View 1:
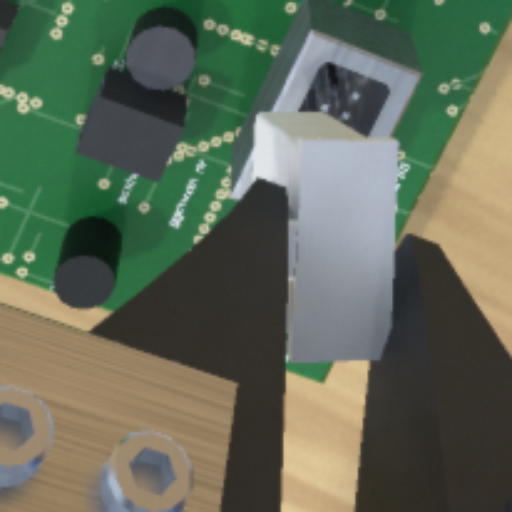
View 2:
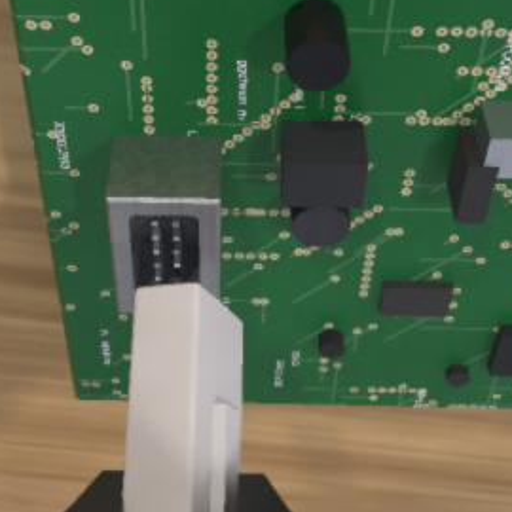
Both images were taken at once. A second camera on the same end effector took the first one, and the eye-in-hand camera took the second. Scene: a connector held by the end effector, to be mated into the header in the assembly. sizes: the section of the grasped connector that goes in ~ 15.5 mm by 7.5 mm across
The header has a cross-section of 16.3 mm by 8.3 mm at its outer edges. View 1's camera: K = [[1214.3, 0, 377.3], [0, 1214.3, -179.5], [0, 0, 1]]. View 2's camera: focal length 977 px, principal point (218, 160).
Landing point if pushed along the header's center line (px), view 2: (194, 247)
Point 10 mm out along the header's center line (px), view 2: (160, 327)
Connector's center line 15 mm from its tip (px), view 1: (319, 222)
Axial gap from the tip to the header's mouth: 8.7 mm
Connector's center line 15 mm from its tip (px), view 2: (186, 440)
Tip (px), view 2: (191, 304)
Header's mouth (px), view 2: (165, 261)
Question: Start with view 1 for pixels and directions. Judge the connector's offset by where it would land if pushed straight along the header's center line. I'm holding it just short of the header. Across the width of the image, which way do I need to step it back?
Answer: To the right.
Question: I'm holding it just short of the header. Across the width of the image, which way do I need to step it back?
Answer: To the right.
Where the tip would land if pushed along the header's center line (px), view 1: (286, 147)
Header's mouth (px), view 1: (326, 138)
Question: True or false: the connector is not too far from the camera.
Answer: False
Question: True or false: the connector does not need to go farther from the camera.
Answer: True
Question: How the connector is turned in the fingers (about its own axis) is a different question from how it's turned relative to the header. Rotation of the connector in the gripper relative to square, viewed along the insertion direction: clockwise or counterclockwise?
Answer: Counterclockwise
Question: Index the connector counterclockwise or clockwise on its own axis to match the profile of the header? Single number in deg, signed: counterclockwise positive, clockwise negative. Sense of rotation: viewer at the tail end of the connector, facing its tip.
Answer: -19
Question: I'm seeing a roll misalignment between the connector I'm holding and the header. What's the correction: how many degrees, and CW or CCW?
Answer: 19° CW
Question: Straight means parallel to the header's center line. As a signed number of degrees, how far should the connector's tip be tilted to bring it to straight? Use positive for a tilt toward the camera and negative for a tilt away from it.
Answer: +19°
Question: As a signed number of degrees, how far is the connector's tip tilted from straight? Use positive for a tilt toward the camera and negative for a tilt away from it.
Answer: -19°
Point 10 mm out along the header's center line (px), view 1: (332, 186)
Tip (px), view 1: (288, 190)
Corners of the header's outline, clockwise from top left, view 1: (323, 59), (393, 87), (329, 214), (259, 188)
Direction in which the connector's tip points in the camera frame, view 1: [-0.25, 0.11, 0.96]
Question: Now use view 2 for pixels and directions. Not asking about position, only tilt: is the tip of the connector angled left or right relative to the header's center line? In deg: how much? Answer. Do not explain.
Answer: 1 deg left
